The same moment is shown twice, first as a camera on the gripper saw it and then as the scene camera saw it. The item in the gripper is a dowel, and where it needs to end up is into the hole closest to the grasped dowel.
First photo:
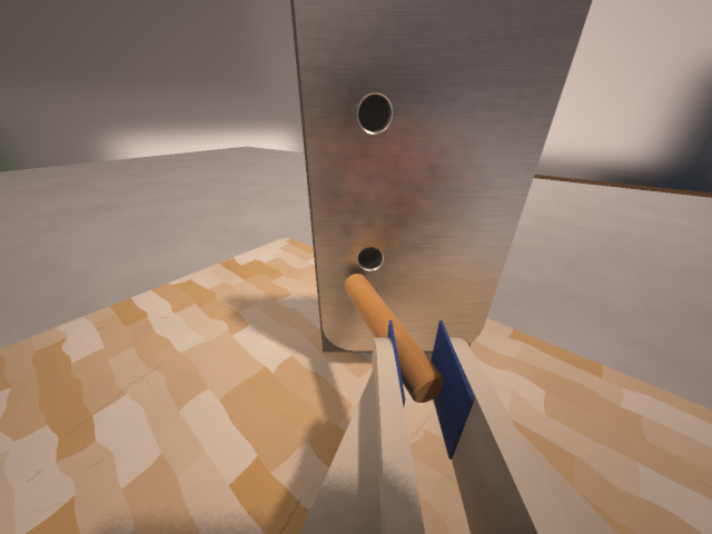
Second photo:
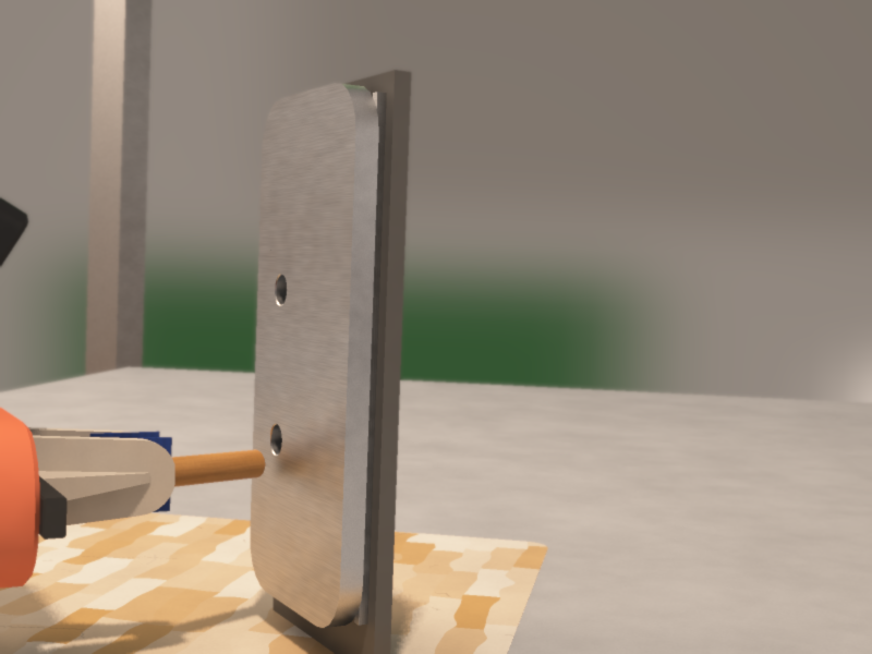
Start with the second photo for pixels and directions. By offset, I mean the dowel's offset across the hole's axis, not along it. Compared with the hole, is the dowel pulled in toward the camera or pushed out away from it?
Pushed out
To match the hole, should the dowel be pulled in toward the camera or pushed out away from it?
Pulled in
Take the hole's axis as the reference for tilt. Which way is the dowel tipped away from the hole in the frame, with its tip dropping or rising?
rising
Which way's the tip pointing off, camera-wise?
Away from the camera.
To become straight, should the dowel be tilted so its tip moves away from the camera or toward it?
It should be tilted so its tip moves toward the camera.
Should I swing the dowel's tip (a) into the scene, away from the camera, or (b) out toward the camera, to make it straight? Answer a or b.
b
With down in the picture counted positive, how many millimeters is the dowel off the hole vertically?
7.9 mm
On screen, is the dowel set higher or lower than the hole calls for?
lower
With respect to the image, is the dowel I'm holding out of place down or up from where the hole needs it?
down
